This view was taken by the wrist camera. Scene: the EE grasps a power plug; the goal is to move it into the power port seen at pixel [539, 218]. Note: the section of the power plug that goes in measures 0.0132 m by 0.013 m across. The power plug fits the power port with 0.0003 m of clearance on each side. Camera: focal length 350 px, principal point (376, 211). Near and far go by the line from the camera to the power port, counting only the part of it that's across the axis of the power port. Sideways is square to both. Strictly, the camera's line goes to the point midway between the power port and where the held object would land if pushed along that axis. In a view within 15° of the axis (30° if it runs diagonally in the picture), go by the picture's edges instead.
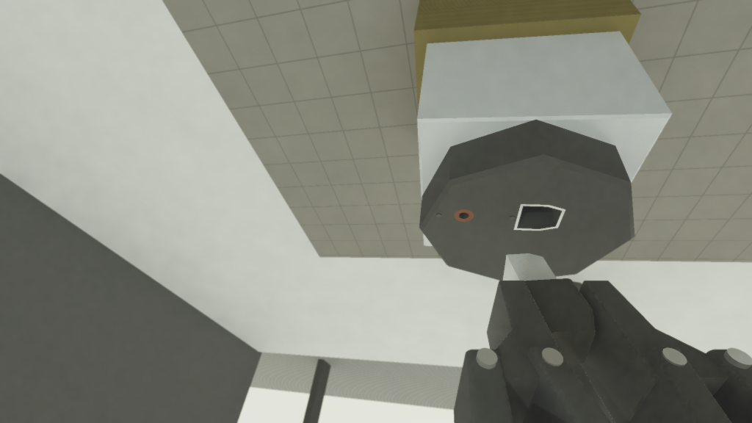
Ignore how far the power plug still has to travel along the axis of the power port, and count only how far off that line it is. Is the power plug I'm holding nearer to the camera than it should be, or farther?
It's farther than it should be.

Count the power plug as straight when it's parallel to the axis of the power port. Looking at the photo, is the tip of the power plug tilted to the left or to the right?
To the left.

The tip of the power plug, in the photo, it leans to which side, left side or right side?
left

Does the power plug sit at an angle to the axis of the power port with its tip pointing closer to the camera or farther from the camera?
farther

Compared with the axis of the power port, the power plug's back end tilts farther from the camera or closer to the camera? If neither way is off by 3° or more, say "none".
closer

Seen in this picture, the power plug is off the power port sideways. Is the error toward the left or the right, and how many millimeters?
Toward the left, 8 mm

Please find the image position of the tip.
(522, 267)

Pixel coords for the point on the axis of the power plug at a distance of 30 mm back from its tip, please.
(558, 332)

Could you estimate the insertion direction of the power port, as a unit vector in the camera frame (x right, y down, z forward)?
[0.15, -0.77, 0.62]

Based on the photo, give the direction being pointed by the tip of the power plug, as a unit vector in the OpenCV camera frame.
[0.00, -0.52, 0.86]

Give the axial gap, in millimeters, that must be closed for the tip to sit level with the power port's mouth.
17 mm

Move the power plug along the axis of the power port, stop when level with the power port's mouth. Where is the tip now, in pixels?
(517, 231)

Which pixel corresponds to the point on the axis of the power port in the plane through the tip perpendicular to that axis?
(545, 254)
